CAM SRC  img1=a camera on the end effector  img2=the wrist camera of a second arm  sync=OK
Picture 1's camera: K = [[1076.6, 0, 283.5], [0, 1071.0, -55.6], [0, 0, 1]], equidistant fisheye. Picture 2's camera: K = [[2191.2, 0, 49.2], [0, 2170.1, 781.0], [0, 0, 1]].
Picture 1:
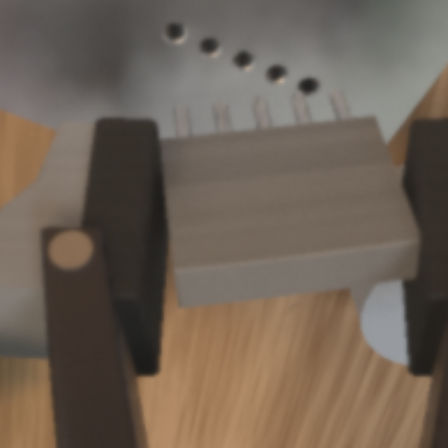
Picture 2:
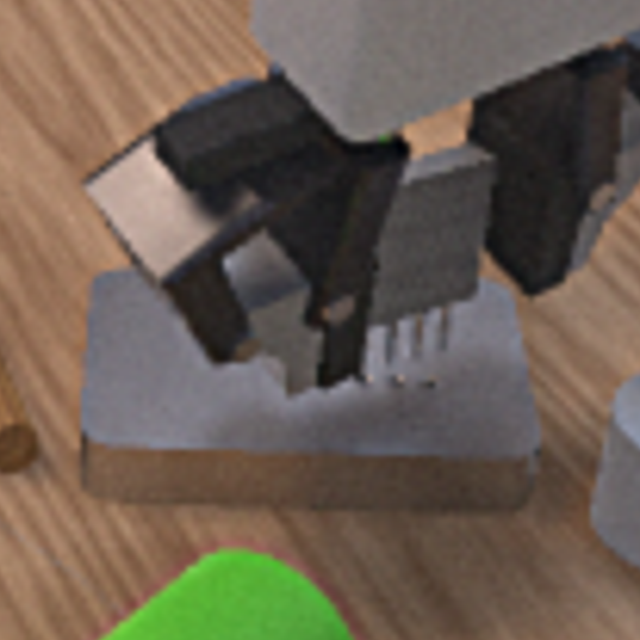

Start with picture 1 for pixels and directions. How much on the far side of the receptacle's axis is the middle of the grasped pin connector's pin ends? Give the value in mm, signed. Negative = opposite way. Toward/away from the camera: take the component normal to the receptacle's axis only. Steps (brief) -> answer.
Picture 1: leading end at [259, 102], receptacle at [243, 61]
Picture 2: leading end at [386, 363], receptacle at [362, 379]
Let g be the gap along the axis, d the offset away from picture 1's camera, and s the offset to the right in picture 1
s ≈ 0.8 mm
In picture 1 it looks 5.7 mm out along the axis: 0.58 g + 0.81 d = 5.7
In picture 2 it looks 2.6 mm out along the axis: 0.85 g - 0.36 d + 0.38 s = 2.6
Solving: g = 4.4 mm, d = 3.9 mm
=> 3.9
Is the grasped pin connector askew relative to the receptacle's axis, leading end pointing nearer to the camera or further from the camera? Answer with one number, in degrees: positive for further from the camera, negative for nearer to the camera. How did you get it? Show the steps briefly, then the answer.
If it were straight, the grasped pin connector would be seen about 38° from end-on
It's seen about 37° from end-on
Its tail end leans 38 - 37 = 1° nearer to the camera, so its leading end points further from the camera
=> 1
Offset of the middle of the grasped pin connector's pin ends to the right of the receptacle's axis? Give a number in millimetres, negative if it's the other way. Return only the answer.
0.8
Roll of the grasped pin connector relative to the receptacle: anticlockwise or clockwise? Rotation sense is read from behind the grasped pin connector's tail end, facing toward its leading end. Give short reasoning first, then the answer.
Across its leading end, its midline runs from [173, 111] to [343, 93]
Matched to the receptacle, that would run from [183, 72] to [330, 129]
So it's rolled about 32° anticlockwise
=> anticlockwise
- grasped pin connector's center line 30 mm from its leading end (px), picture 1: [297, 264]
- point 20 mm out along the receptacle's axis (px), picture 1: [264, 158]
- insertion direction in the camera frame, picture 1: [-0.15, -0.48, 0.86]
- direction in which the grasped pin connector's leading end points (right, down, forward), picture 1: [-0.15, -0.47, 0.87]
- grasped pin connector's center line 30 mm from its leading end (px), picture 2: [407, 182]
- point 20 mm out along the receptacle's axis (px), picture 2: [375, 263]
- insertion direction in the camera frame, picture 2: [0.00, 0.74, 0.67]
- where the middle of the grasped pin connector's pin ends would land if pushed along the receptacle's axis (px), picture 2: [383, 388]
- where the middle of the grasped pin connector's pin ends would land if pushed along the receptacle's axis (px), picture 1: [254, 83]
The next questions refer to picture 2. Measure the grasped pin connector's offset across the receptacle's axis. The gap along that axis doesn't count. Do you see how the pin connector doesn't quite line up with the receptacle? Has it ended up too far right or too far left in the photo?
It's ended up too far right.
